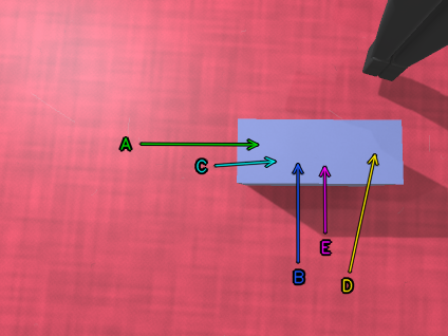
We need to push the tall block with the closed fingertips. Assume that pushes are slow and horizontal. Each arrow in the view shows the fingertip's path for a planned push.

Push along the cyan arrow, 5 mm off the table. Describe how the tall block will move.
It slides along with almost no turn.
